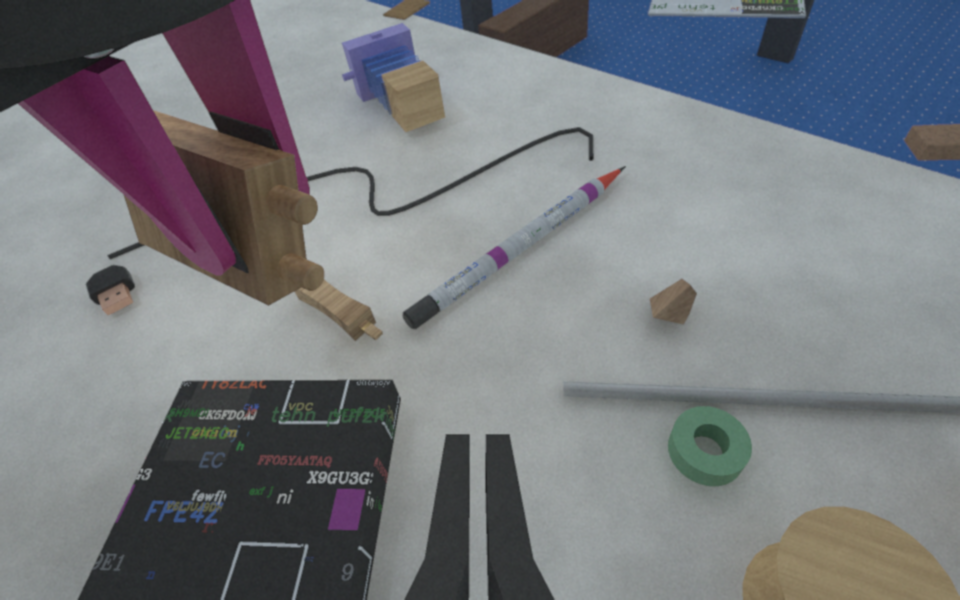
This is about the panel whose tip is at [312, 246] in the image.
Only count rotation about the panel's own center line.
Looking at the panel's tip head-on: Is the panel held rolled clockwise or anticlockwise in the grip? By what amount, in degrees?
Clockwise, 19.2°

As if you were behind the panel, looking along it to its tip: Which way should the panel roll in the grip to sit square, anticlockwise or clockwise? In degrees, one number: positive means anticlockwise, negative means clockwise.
-19.2

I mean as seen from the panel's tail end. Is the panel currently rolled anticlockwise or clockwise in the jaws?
Anticlockwise

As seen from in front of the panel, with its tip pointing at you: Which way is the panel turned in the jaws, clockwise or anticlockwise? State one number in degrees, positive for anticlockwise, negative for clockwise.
-19.2
